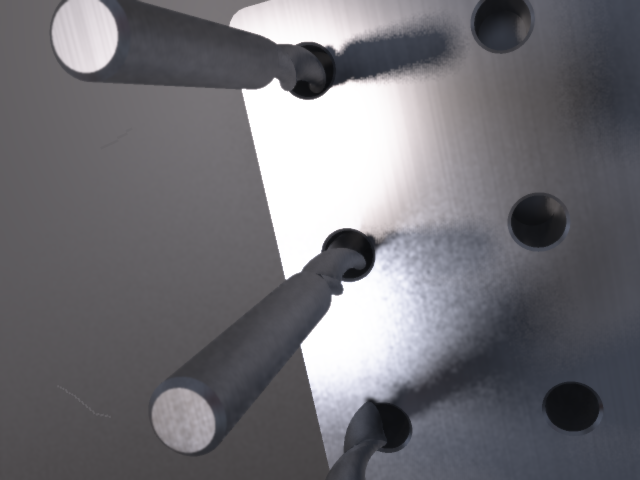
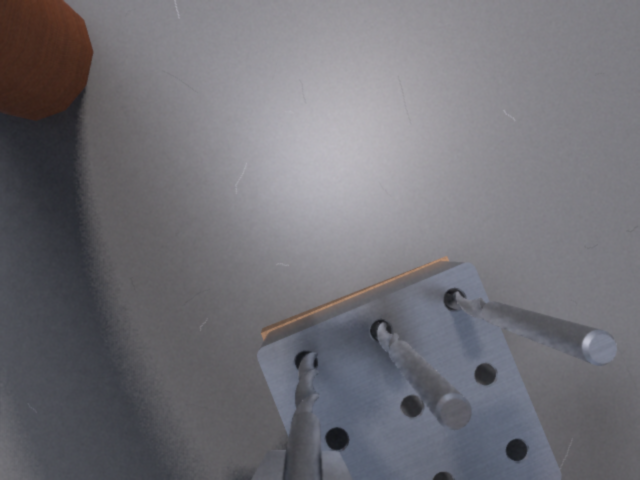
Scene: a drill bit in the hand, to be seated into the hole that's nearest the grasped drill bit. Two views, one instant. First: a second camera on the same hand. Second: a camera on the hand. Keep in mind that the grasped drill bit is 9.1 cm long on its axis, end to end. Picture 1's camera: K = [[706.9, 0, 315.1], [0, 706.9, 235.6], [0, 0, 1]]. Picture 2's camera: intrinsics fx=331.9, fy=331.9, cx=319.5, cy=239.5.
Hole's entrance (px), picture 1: (385,427)
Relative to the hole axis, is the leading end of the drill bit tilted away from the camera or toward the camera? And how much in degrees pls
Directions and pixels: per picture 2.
Toward, 0.8°
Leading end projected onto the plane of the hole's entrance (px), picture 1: (373,417)
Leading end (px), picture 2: (309,357)
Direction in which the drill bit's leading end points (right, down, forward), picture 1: [0.24, -0.20, 0.95]
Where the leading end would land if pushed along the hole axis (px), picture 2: (309,356)
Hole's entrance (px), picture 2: (305,362)
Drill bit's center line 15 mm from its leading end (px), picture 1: (357,461)
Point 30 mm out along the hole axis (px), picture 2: (304,395)
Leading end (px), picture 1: (372,419)
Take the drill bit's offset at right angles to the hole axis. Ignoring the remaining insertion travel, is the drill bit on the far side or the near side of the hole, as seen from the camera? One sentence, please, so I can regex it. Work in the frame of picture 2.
It is on the near side.
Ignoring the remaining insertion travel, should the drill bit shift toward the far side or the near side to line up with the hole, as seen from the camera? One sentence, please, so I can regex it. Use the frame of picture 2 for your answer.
It should shift toward the far side.
